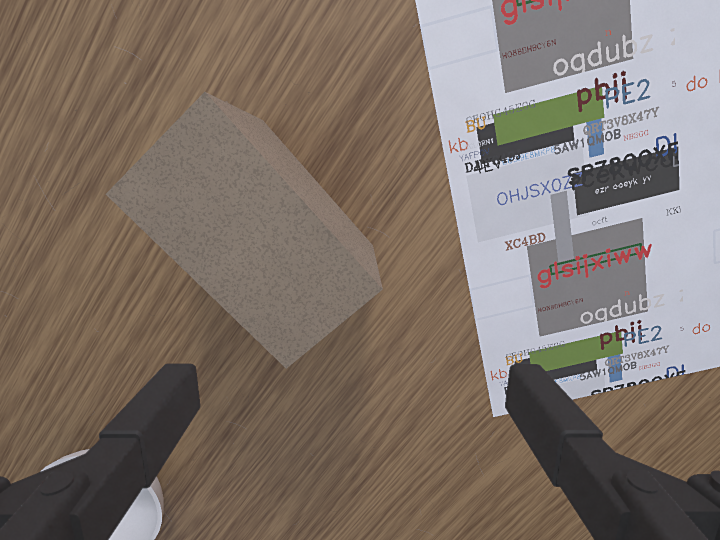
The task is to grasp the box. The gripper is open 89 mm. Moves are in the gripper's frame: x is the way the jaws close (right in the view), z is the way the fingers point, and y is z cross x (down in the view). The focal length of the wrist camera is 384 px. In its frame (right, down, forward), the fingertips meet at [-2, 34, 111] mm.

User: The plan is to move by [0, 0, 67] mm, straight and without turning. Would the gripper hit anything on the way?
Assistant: Yes

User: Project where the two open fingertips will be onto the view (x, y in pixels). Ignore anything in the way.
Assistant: [256, 304] and [451, 305]

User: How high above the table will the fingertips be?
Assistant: 73 mm

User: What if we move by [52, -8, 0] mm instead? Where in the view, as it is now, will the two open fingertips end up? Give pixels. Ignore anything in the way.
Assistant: [378, 360] and [687, 360]

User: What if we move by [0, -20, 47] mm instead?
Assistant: [240, 273] and [466, 275]

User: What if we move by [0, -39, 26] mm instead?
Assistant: [217, 236] and [489, 238]

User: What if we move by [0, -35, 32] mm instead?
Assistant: [225, 245] and [481, 247]

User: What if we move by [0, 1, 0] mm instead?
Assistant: [199, 388] and [506, 389]

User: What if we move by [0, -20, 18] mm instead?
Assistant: [214, 298] and [492, 299]

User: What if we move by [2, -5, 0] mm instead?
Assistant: [203, 370] and [514, 370]

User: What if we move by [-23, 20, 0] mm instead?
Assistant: [127, 445] and [422, 444]
